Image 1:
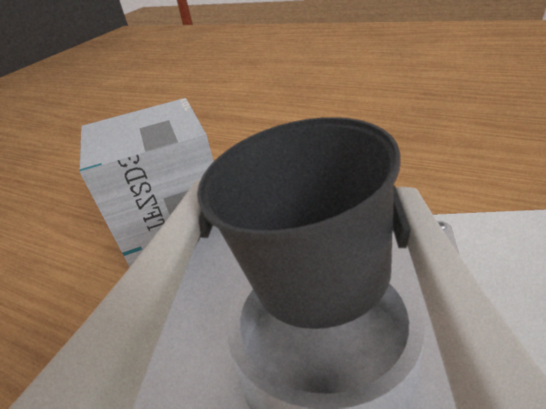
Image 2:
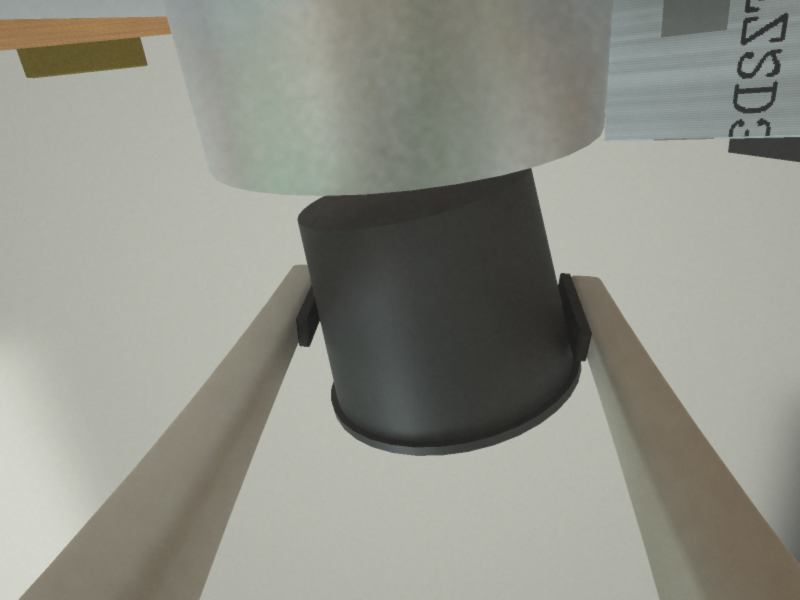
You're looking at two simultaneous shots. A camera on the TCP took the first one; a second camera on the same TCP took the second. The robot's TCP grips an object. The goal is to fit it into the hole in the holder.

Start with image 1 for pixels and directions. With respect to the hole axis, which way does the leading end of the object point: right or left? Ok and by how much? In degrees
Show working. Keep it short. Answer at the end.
Leading end at (320, 270)
30 mm back along its center line: (303, 201)
If it were straight, that would be at (316, 196)
The difference has a component of 13.2 px left
At about 3.38 px/mm, that's 13.2 / 3.38 = 3.9 mm
Its rear end leans asin(3.9 / 30) = 7° that way, so its leading end points right
Answer: Right, 7°
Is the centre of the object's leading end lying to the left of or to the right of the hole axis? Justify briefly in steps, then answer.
Leading end at (320, 270), hole at (321, 314)
Gap along the axis ≈ 11.9 mm
Pushed straight in, it lands at (322, 294)
Its miss has a component of 1.9 px right
Scale that way ≈ 2.89 px/mm
Offset = 1.9 / 2.89 = 0.7 mm
Answer: Right
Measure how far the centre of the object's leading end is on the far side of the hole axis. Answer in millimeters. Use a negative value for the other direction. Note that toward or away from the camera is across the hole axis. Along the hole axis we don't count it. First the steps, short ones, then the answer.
Image 1: leading end at (320, 270), hole at (321, 314)
Image 2: leading end at (411, 188), hole at (402, 135)
Let g be the gap along the axis, d the offset away from image 1's camera, and s the offset to the right in image 1
s ≈ 0.7 mm
In image 1 it looks 14.3 mm out along the axis: 0.65 g + 0.76 d = 14.3
In image 2 it looks 10.0 mm out along the axis: 0.98 g - 0.19 d - 0.03 s = 10.0
Solving: g = 11.9 mm, d = 8.6 mm
Answer: +8.6
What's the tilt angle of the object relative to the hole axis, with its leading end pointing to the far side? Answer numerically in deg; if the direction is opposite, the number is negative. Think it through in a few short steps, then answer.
Leading end at (320, 270)
30 mm back along its center line: (303, 201)
If it were straight, that would be at (316, 196)
The difference has a component of 2.9 px to the near side
At about 1.84 px/mm, that's 2.9 / 1.84 = 1.6 mm
Its rear end leans asin(1.6 / 30) = 3° that way, so its leading end points to the far side
Answer: +3
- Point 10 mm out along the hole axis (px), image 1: (320, 293)
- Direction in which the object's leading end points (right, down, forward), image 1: [0.25, 0.78, 0.58]
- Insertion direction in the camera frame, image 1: [0.12, 0.83, 0.55]
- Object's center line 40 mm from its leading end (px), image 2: (449, 359)
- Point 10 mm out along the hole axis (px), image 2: (408, 191)
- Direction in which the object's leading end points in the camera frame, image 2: [-0.23, -0.89, -0.40]
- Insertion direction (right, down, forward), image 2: [-0.11, -0.88, -0.47]
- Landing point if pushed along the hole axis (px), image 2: (405, 125)
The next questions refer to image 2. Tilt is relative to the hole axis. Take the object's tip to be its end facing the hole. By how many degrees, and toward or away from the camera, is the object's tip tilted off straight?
4 degrees, away from the camera.
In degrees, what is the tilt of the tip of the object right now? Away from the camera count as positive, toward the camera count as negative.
+4°
